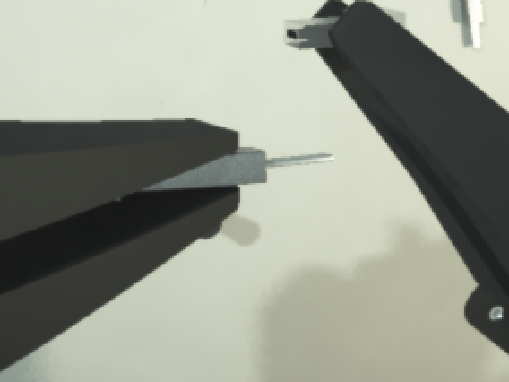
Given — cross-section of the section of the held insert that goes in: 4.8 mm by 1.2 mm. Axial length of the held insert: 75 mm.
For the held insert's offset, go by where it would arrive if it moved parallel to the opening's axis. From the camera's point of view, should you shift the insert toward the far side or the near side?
The far side

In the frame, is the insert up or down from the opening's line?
It's down from the line in the frame.

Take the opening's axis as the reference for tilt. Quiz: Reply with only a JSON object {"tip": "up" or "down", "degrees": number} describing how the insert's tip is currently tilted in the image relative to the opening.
{"tip": "down", "degrees": 2}

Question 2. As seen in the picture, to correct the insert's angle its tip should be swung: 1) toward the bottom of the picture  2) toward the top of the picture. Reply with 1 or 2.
2
